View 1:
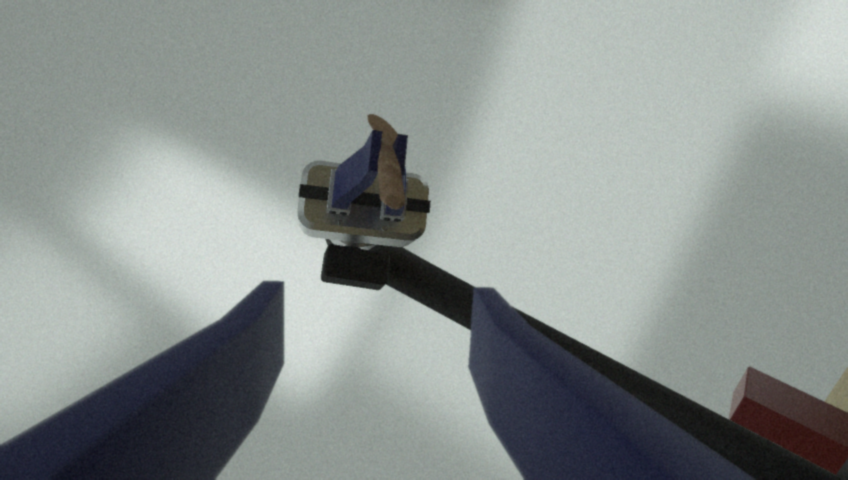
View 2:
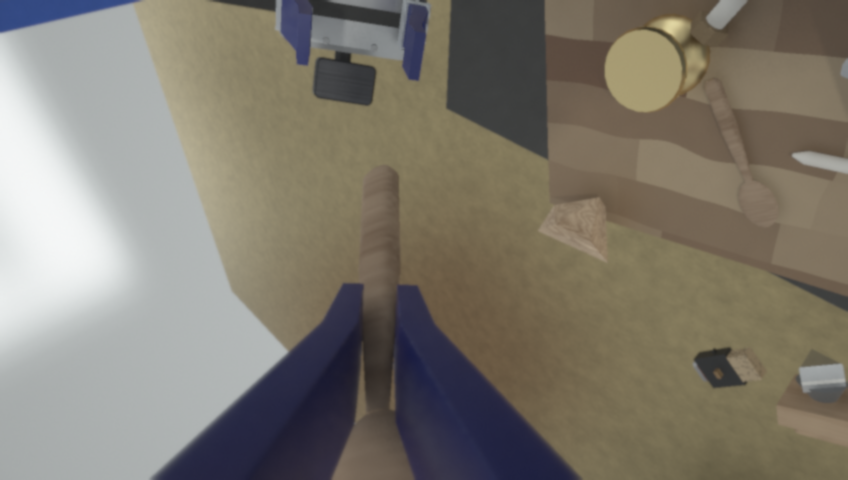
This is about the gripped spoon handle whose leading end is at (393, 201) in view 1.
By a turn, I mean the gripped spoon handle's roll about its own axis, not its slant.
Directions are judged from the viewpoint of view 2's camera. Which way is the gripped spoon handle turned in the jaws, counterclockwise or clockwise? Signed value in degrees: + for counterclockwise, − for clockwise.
30

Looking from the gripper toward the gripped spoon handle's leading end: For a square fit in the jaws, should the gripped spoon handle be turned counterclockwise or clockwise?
clockwise

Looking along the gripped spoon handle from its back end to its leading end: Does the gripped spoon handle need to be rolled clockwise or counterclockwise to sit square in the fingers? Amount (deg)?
clockwise, 30°

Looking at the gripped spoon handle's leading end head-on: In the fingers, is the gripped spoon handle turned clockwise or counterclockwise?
clockwise
